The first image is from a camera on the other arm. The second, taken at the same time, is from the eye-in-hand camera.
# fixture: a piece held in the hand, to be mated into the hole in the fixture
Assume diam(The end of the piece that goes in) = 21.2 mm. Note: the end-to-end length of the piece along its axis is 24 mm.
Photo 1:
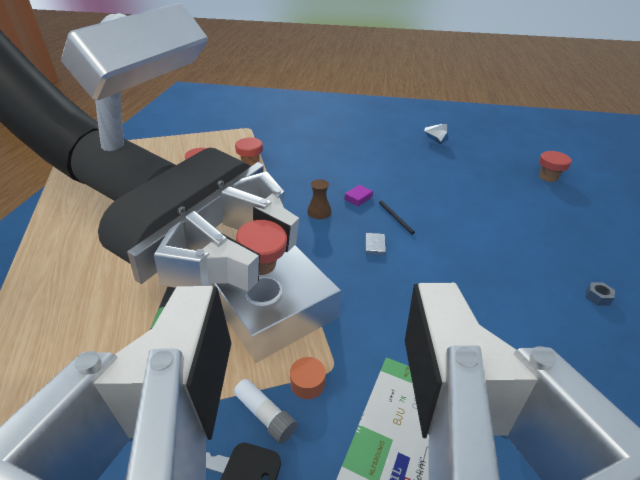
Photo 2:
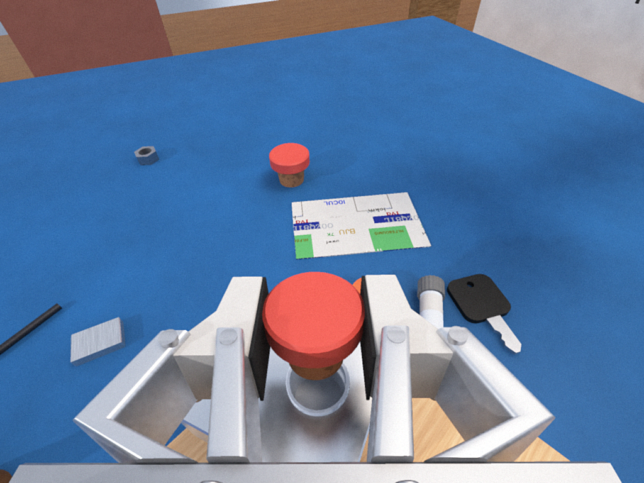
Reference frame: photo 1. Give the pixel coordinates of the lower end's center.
(260, 263)
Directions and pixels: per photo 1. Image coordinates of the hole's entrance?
(263, 289)
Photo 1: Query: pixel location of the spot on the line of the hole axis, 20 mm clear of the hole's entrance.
(261, 267)
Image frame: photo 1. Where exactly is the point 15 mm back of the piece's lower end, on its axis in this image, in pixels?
(261, 246)
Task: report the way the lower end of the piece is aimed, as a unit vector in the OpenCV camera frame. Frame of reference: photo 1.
[-0.13, 0.72, 0.68]
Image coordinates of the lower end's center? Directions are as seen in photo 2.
(315, 353)
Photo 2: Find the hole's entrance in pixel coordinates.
(317, 379)
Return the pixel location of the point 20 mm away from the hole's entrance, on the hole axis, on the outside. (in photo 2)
(316, 357)
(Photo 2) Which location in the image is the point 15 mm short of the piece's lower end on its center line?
(314, 325)
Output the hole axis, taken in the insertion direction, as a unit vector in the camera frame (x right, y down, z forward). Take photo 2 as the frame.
[0.03, 0.68, 0.73]
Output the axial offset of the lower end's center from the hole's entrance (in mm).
23 mm
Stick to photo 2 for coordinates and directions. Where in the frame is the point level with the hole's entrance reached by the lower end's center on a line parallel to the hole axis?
(317, 379)
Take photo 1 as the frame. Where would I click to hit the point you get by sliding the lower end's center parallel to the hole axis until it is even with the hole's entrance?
(263, 289)
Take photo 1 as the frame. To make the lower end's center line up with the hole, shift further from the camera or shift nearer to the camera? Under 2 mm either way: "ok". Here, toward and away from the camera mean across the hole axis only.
ok
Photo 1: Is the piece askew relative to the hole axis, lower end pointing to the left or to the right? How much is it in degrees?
Left, 6°
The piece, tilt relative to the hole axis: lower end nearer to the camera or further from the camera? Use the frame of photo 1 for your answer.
Further
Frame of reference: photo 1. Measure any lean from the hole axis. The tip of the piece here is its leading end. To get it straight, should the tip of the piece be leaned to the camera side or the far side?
Lean it 5° to the camera side.
